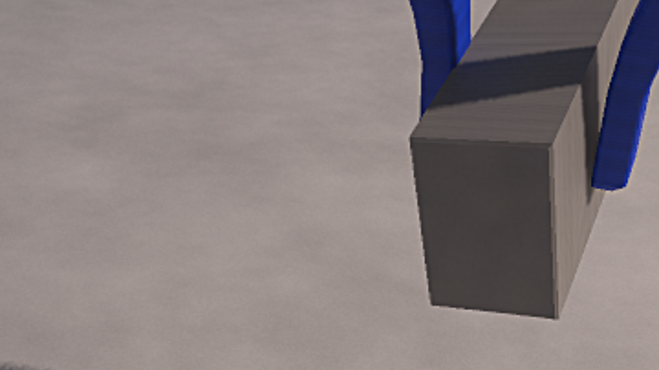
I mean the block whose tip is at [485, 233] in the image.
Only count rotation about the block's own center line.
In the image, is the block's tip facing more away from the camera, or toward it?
Toward

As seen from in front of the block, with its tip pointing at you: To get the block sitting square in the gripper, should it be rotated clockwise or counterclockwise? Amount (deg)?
Clockwise, 9.4°

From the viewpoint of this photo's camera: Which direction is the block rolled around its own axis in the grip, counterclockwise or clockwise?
Counterclockwise

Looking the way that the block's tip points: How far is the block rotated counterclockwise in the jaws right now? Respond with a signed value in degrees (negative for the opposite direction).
-9.4

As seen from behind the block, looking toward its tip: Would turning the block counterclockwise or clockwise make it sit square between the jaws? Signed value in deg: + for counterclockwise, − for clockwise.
9.4
